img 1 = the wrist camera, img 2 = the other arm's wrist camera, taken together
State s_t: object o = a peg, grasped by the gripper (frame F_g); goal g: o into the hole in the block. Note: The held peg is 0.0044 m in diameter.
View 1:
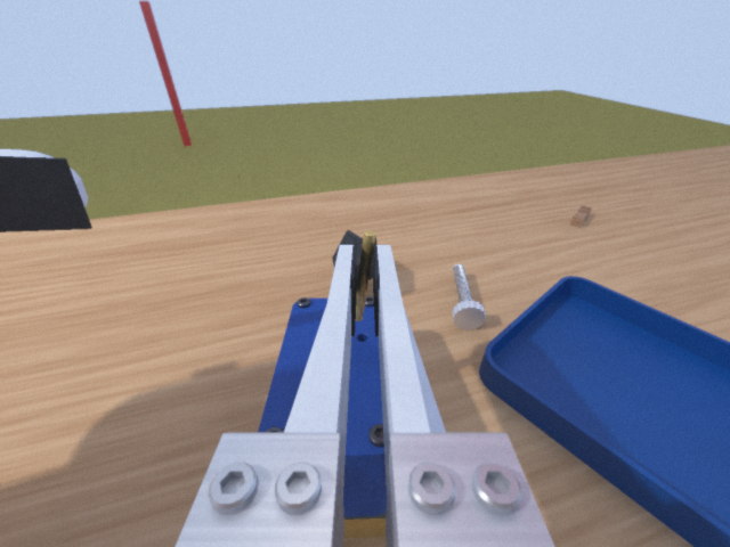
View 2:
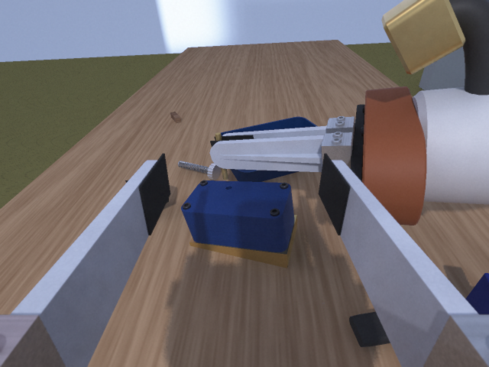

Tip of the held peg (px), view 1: (357, 318)
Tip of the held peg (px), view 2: (225, 178)
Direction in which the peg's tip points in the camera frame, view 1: [-0.13, 0.86, 0.49]
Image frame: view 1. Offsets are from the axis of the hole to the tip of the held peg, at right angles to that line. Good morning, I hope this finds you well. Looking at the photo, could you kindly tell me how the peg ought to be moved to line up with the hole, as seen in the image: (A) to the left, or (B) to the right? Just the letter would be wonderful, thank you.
B
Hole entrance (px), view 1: (362, 337)
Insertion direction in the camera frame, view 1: [0.00, 0.87, 0.49]
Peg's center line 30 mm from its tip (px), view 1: (367, 253)
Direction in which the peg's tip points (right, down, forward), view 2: [0.13, 0.89, 0.44]
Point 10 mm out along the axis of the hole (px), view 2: (226, 177)
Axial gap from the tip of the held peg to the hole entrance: 10.6 mm
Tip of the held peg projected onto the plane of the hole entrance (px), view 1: (357, 338)
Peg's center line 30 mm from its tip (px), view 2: (219, 143)
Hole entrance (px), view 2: (228, 187)
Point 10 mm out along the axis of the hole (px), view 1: (362, 318)
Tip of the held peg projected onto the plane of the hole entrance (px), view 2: (228, 189)
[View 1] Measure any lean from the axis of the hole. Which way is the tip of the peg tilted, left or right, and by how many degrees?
Left, 8 degrees
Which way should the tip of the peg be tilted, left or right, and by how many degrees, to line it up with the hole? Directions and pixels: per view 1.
Right, 8 degrees
